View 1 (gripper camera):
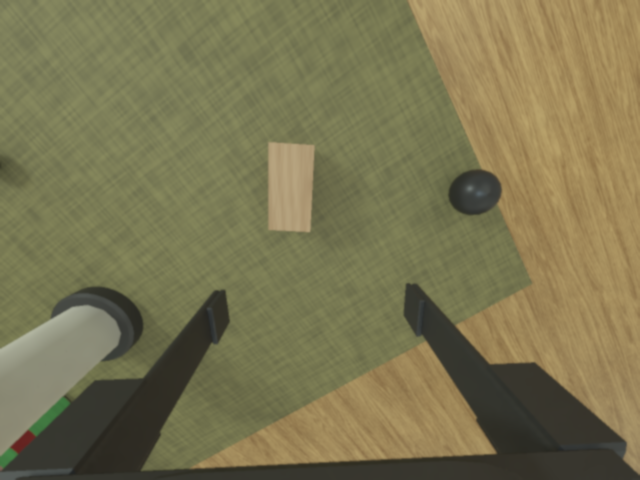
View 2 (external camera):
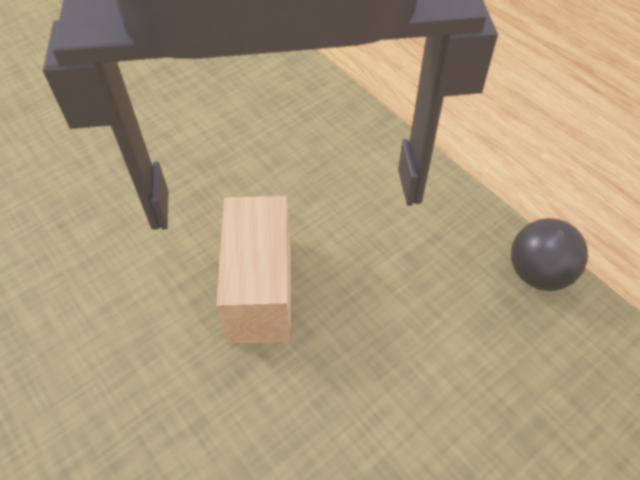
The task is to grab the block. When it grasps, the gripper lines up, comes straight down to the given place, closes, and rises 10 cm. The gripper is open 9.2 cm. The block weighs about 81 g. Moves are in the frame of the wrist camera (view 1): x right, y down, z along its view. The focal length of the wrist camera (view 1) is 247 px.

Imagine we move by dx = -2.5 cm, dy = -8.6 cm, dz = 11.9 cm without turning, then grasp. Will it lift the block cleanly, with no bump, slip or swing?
Yes.
